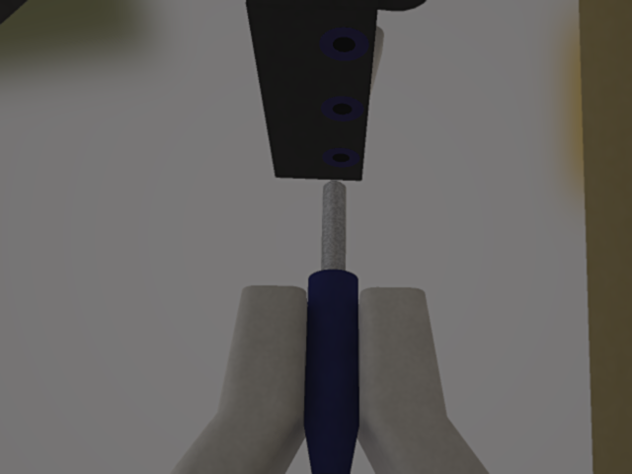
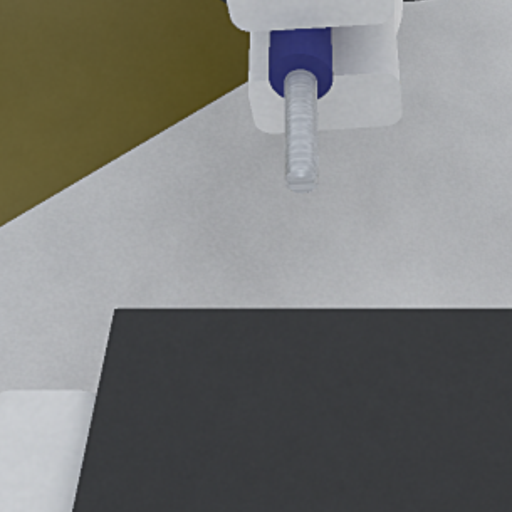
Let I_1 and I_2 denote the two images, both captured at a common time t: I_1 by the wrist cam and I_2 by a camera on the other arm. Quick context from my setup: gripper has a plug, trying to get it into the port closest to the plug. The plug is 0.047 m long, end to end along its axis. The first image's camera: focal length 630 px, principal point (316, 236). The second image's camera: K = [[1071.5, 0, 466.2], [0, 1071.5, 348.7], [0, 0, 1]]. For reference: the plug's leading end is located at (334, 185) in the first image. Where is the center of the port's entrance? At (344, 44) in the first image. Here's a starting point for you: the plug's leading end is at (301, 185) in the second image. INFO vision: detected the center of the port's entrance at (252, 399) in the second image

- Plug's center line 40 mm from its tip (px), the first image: (331, 420)
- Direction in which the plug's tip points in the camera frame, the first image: [0.02, -0.88, 0.48]
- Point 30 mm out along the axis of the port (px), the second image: (279, 176)
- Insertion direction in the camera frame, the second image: [0.00, 0.85, -0.53]
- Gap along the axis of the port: 28 mm
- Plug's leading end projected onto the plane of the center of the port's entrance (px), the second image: (279, 397)
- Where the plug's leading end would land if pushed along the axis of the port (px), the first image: (341, 54)
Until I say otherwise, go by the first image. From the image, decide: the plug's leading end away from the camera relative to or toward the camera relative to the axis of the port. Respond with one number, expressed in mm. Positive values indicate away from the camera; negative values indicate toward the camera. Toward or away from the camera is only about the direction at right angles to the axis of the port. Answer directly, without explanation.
3
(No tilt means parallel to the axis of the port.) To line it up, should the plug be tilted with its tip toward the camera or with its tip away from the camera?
Tilt it 5° with its tip toward the camera.
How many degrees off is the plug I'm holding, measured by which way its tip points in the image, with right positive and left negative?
-2°
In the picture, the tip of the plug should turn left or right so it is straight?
right
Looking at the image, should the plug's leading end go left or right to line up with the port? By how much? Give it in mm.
0 mm
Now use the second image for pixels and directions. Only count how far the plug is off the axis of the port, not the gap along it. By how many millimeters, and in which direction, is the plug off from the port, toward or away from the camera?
1 mm toward the camera
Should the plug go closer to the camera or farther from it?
Farther
